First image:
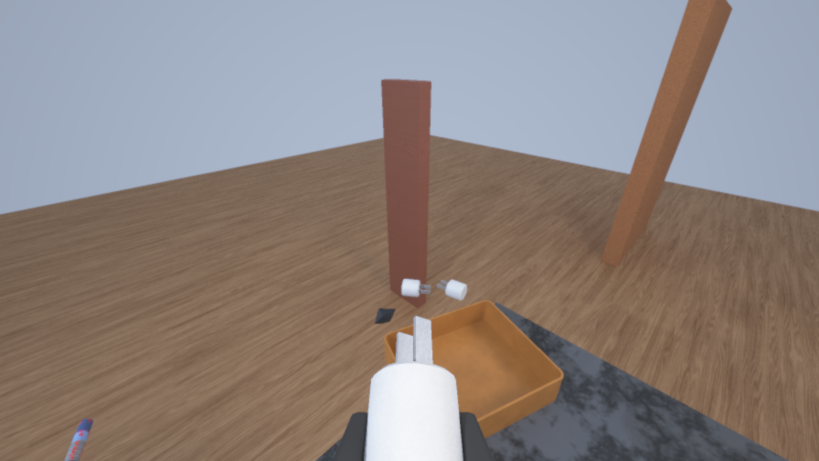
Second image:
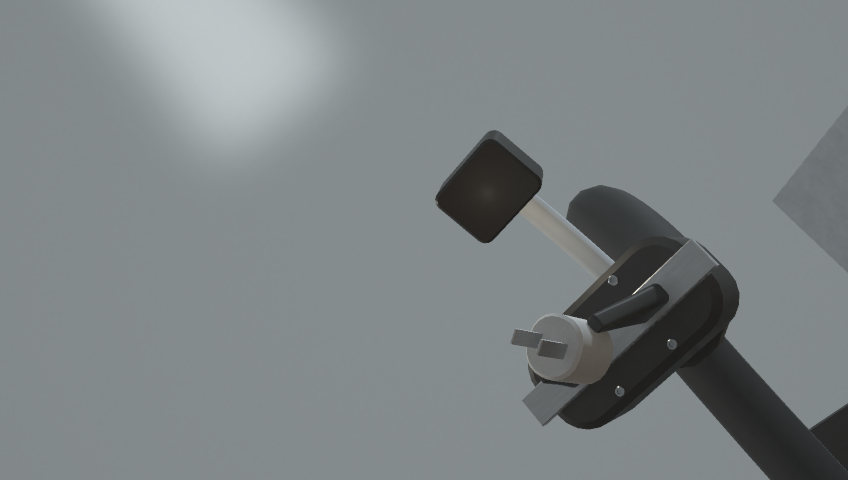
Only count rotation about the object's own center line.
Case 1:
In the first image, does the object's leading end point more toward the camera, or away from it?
away
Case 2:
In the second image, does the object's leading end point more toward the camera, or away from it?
toward
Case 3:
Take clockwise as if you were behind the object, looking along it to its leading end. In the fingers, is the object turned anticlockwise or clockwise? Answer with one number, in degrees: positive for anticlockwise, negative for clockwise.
-30
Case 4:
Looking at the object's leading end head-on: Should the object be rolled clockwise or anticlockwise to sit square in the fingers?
clockwise
